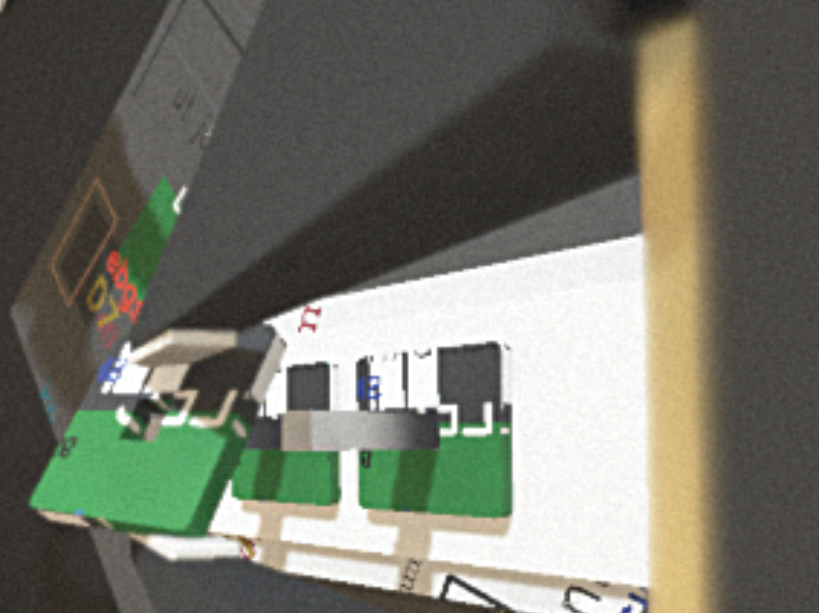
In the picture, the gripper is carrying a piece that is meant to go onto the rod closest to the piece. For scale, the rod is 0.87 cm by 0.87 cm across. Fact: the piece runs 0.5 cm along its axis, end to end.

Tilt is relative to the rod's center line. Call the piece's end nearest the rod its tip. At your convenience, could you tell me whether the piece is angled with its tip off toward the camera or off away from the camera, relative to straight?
Away
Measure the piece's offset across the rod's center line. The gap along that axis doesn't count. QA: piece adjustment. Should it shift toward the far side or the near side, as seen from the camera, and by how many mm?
Far side, 3 mm
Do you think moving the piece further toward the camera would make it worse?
Yes
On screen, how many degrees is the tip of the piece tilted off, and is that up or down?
33°, down
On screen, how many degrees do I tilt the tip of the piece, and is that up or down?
33°, up
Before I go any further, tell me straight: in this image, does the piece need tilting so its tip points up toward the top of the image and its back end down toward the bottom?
Yes
